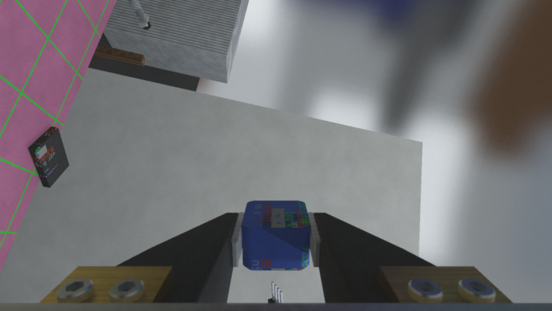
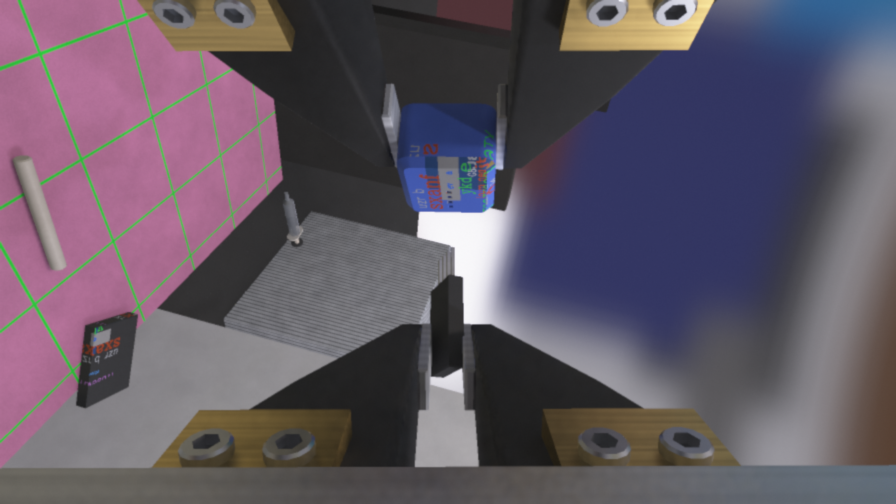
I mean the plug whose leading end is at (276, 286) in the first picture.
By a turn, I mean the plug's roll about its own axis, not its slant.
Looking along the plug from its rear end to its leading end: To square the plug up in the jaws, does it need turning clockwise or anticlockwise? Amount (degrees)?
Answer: 22° anticlockwise
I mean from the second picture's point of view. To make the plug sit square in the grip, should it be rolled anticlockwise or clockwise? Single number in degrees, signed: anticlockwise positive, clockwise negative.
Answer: 22
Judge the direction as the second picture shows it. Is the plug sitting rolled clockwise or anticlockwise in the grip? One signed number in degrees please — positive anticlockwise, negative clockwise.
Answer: -22
